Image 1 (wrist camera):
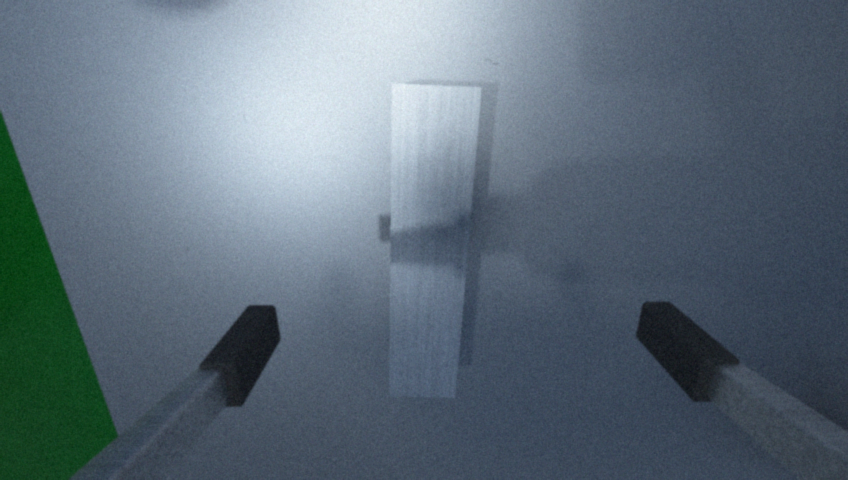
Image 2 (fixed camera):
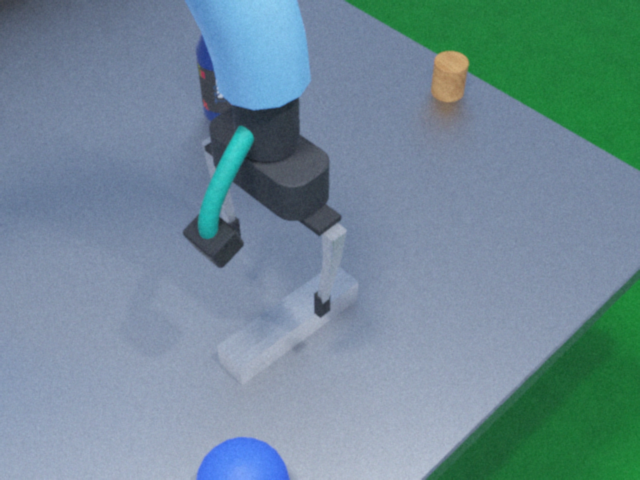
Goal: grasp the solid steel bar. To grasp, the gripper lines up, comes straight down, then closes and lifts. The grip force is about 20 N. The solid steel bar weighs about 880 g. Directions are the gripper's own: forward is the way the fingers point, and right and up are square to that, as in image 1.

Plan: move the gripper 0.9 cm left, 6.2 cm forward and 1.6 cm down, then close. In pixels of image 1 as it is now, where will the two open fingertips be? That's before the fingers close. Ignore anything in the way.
(310, 277) and (537, 275)

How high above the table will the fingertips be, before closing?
1.7 cm

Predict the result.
It's held firmly, and lifts cleanly.

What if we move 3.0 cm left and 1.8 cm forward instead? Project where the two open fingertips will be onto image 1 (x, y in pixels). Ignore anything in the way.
(205, 292) and (515, 289)

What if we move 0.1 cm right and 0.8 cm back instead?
(271, 339) and (657, 336)
